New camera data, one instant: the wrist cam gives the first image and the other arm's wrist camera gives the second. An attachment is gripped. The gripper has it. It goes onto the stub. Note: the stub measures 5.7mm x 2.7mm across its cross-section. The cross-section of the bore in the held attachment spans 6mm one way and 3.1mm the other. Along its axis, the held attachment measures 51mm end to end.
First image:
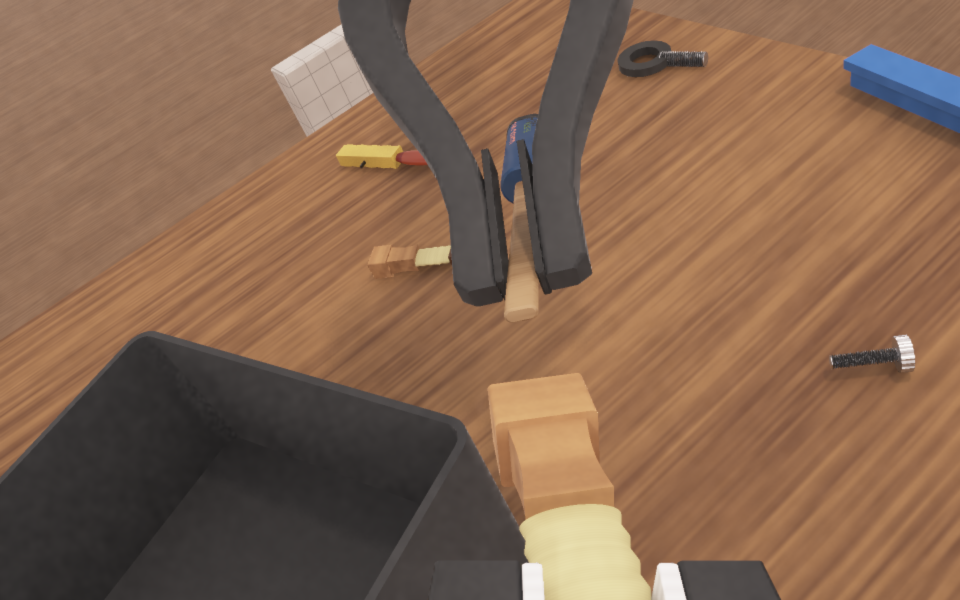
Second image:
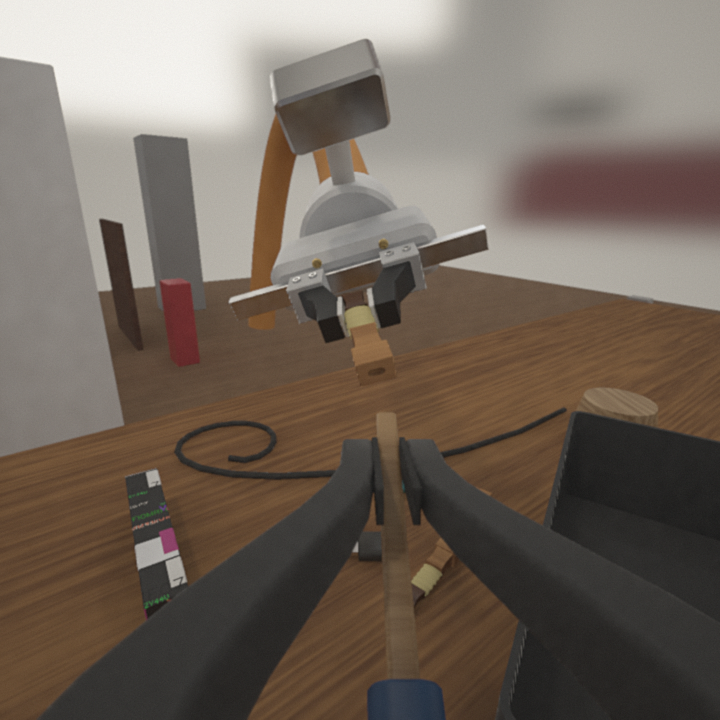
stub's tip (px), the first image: (521, 314)
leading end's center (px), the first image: (536, 408)
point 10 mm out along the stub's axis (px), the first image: (519, 346)
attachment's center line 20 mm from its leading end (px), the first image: (565, 504)
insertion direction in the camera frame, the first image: [0.06, -0.46, 0.88]
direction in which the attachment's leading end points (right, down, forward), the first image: [-0.10, -0.42, 0.90]
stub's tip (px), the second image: (386, 414)
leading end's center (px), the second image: (376, 372)
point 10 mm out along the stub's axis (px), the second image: (384, 391)
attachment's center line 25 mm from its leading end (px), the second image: (363, 330)
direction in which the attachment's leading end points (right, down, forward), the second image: [0.17, 0.60, -0.78]
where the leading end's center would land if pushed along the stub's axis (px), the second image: (378, 421)
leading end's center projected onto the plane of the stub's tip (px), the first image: (537, 327)
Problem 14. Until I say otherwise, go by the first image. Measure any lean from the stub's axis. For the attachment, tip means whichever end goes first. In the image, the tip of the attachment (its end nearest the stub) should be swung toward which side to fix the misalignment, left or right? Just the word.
right
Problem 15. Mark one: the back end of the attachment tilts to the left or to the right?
right
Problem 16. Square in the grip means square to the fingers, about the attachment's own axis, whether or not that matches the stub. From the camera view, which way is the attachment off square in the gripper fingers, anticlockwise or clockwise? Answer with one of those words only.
anticlockwise
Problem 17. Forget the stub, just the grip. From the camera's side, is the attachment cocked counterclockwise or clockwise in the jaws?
counterclockwise
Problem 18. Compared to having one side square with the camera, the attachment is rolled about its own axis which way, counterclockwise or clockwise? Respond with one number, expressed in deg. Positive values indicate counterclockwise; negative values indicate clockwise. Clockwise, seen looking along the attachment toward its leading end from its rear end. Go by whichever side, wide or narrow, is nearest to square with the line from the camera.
-10
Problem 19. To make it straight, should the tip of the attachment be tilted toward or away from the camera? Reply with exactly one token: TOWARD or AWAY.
TOWARD
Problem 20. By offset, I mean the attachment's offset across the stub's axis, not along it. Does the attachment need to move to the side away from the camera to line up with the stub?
No
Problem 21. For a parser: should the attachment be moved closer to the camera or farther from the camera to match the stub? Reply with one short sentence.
It should be moved closer to the camera.
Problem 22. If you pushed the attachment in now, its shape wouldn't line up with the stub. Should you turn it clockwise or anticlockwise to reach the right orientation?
Turn it anticlockwise.
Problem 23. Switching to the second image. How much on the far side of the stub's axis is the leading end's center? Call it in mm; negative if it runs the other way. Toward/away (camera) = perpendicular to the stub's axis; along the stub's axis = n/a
2.6
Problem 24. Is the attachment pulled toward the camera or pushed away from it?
pushed
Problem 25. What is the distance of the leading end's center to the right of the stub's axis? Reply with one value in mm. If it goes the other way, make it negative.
-2.1
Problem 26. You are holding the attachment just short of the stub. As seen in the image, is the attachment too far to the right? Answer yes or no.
No
